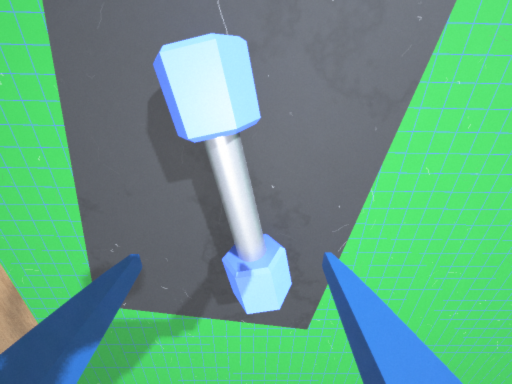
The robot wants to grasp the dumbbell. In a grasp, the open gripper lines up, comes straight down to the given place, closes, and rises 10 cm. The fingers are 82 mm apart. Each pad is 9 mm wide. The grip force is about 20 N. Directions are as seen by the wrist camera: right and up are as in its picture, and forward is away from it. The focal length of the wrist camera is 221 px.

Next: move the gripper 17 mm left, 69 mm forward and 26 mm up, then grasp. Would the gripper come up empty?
No

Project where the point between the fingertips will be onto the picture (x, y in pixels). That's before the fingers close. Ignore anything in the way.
(219, 197)
